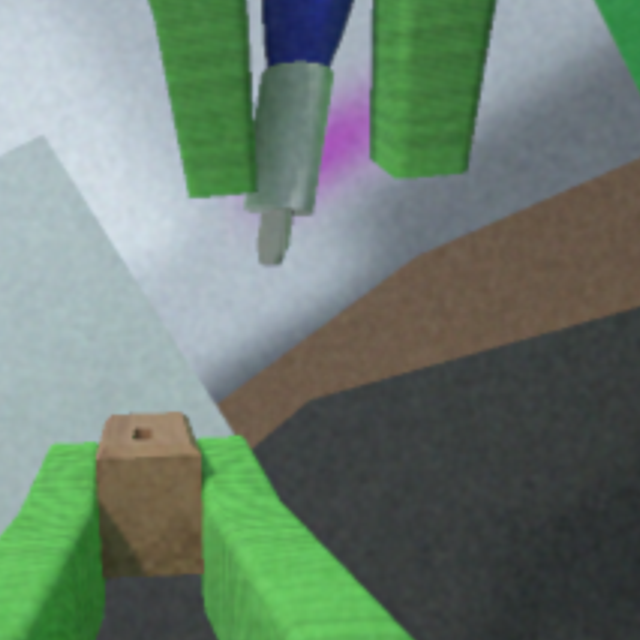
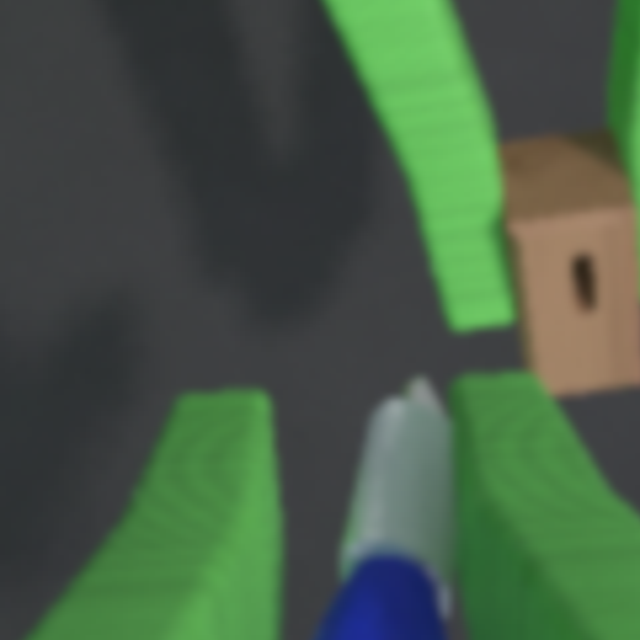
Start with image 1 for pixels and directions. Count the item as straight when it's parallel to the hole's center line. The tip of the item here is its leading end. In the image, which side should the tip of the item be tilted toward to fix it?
Right

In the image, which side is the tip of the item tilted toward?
Left

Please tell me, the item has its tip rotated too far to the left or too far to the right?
Too far to the left.

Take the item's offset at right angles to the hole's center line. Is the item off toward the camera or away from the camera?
toward the camera

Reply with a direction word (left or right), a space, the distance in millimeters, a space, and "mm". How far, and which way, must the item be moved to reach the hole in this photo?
left 17.8 mm
